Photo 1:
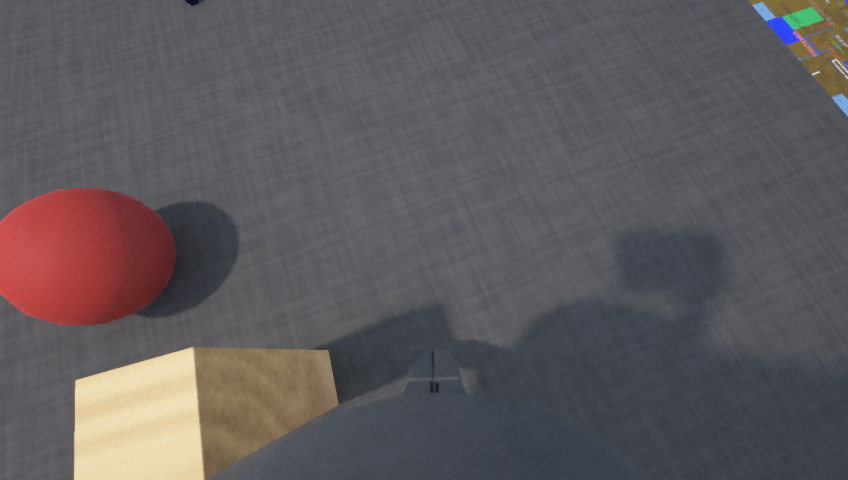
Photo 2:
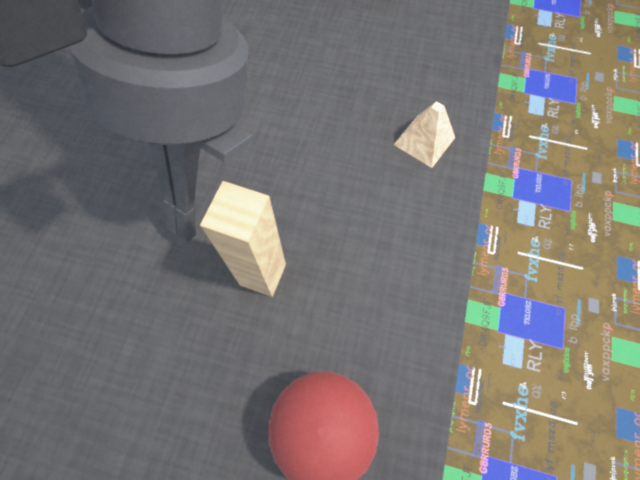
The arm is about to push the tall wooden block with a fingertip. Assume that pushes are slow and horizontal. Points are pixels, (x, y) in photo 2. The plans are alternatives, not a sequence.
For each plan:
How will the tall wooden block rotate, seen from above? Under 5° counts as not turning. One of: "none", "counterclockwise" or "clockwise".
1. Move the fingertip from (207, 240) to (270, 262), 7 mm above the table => clockwise
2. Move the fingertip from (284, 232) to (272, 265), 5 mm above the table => clockwise
